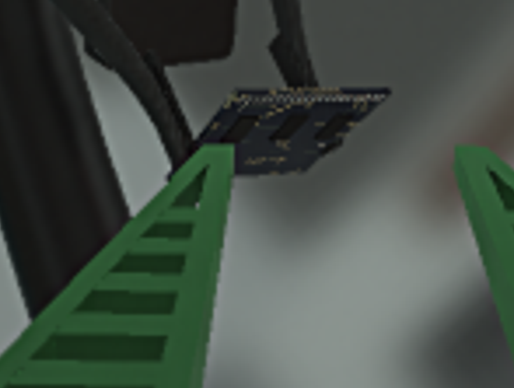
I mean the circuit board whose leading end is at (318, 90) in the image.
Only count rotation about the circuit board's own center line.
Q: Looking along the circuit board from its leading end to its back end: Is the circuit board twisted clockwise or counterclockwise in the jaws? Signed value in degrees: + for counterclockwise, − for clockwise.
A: -10
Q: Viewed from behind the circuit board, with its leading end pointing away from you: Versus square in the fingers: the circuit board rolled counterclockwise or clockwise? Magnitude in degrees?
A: 10° counterclockwise
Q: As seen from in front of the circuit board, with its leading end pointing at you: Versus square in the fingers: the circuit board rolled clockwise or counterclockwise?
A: Clockwise
